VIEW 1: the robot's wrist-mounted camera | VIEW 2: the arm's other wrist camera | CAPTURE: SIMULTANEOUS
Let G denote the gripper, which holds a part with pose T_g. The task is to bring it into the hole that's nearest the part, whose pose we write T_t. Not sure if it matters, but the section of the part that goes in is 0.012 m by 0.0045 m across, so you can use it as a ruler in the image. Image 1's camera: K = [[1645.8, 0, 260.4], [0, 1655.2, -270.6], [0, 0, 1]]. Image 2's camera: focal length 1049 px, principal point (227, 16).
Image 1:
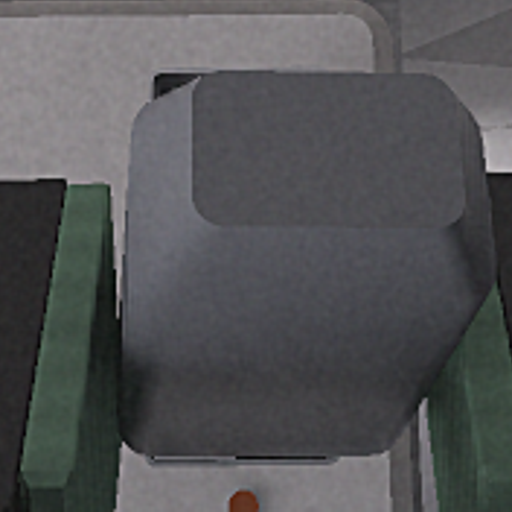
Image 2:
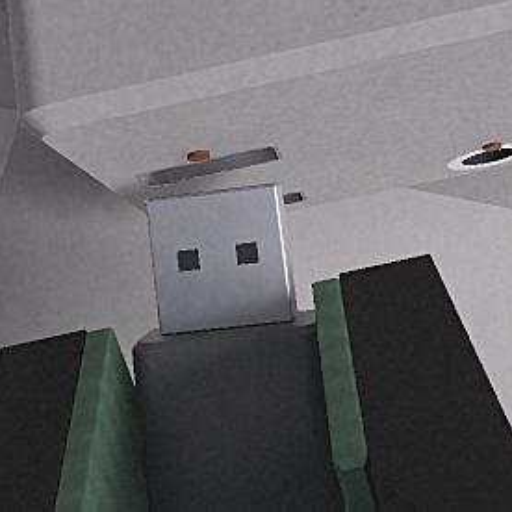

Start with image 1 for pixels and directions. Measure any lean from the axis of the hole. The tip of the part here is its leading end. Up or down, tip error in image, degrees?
Down 14°
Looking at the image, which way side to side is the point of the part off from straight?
Left
